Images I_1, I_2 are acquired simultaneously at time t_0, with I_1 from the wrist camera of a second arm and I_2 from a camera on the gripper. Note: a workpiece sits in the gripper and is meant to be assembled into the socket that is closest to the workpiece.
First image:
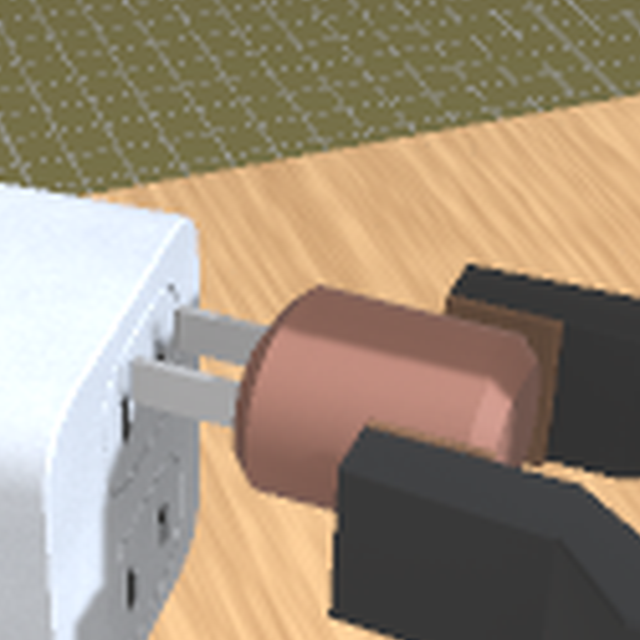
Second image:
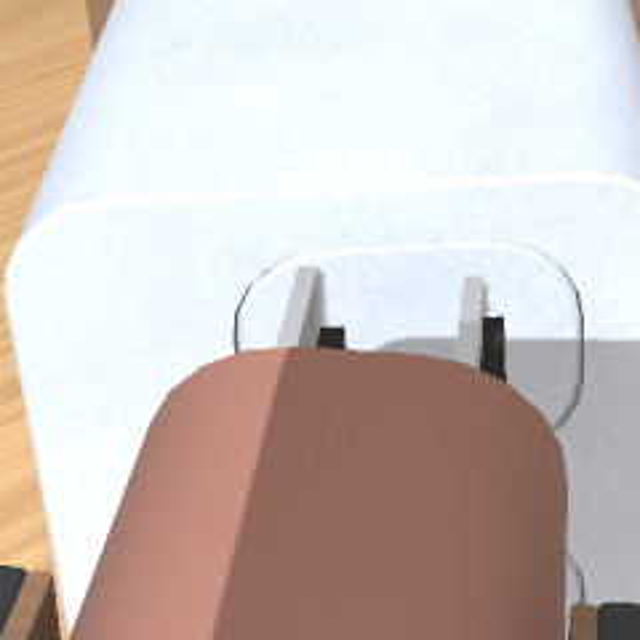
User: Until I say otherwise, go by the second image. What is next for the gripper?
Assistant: Tilt the workpiece's back end 6° right, pivoting on its leading end. Turn it 3° counterclockwise, as seen from its back end. Move the workpiece 2 mm right and 7 mm farther from the camera. Then push it straight in.
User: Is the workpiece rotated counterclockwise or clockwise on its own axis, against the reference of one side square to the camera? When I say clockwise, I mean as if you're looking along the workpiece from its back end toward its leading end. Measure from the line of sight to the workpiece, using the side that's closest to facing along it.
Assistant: Counterclockwise
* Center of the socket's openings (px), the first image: (142, 388)
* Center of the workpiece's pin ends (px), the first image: (154, 351)
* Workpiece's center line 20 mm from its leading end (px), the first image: (300, 389)
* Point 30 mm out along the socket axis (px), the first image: (365, 430)
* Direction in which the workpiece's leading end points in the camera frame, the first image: [-0.95, -0.22, 0.20]
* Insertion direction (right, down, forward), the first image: [-0.98, -0.17, 0.11]
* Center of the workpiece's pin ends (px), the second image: (391, 301)
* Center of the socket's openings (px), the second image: (411, 357)
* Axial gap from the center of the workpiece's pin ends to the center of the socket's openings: 2 mm
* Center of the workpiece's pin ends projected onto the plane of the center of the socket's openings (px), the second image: (392, 283)
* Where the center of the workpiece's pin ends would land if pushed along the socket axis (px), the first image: (138, 348)
